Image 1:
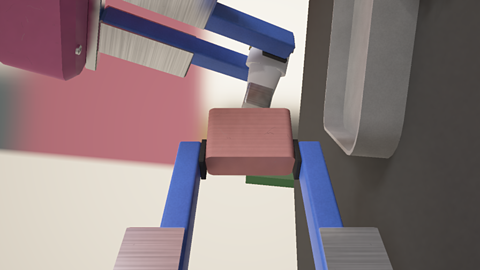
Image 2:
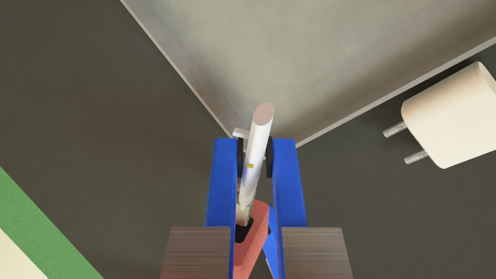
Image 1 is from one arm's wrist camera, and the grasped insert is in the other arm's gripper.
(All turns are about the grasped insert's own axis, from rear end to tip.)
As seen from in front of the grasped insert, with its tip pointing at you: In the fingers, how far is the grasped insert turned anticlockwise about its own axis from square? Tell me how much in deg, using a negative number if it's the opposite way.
13

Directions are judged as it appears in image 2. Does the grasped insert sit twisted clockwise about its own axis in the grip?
yes

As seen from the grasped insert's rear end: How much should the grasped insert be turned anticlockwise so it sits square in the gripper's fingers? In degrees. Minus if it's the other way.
13
